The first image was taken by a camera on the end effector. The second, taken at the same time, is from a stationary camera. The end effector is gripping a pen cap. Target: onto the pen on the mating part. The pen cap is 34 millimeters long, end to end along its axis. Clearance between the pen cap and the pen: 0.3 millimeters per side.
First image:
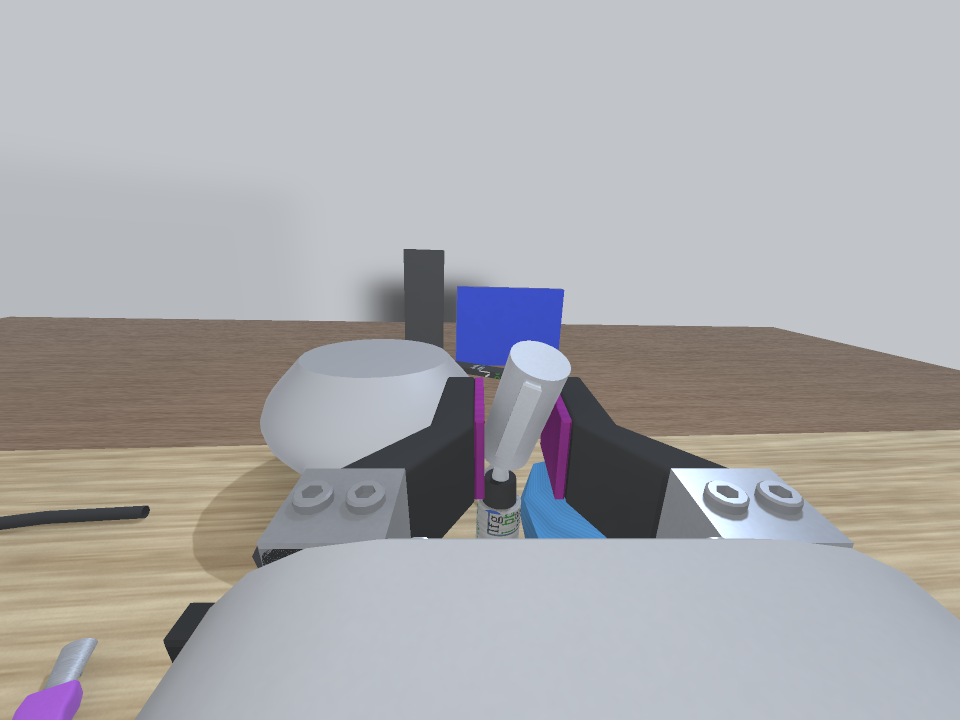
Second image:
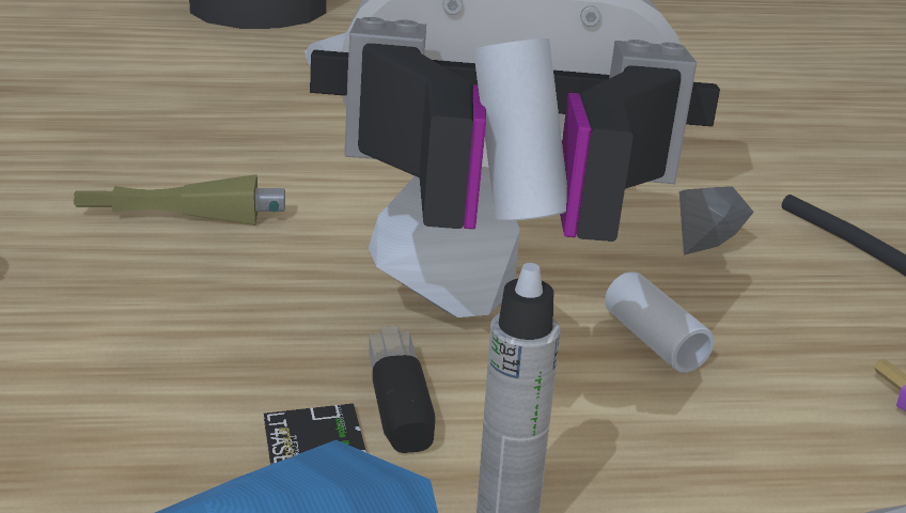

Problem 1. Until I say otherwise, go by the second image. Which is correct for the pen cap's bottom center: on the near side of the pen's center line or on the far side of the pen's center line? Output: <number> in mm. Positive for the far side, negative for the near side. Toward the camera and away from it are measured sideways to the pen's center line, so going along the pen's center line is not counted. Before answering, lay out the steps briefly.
The second image: bottom at (532, 214), pen at (531, 267)
The first image: bottom at (504, 449), pen at (501, 461)
Let g be the gap along the axis, d the offset away from the second image's camera, and s the offset to the right in the second image
s ≈ -0.6 mm
In the second image it looks 10.6 mm out along the axis: 0.87 g + 0.5 d = 10.6
In the first image it looks 3.5 mm out along the axis: 0.86 g - 0.51 d = 3.5
Solving: g = 8.2 mm, d = 6.9 mm
So: +6.9
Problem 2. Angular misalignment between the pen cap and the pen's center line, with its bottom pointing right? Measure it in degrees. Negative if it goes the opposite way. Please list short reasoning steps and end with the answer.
Bottom at (532, 214)
30 mm back along its center line: (514, 66)
If it were straight, that would be at (545, 73)
The difference has a component of 33.3 px left
At about 5.16 px/mm, that's 33.3 / 5.16 = 6.5 mm
Its top leans asin(6.5 / 30) = 13° that way, so its bottom points right
So: +13
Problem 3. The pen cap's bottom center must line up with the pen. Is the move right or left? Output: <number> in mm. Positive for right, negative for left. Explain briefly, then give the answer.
Bottom at (532, 214), pen at (531, 267)
Gap along the axis ≈ 8.1 mm
Pushed straight on, it lands at (529, 249)
Its miss has a component of 3.1 px left
Scale that way ≈ 4.92 px/mm
Offset = 3.1 / 4.92 = 0.6 mm
So: +0.6
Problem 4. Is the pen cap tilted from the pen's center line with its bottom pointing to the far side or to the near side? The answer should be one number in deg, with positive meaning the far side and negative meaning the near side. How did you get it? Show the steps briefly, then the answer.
If it were straight, the pen cap would be seen about 63° from end-on
It's seen about 84° from end-on
Its top leans 84 - 63 = 21° to the far side, so its bottom points to the near side
So: -21
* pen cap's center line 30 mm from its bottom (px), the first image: (535, 373)
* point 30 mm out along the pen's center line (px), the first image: (506, 371)
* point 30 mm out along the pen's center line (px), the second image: (544, 128)
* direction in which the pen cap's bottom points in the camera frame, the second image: [0.13, 0.98, 0.13]
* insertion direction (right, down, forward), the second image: [-0.05, 0.87, 0.49]
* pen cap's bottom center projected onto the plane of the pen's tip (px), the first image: (502, 473)
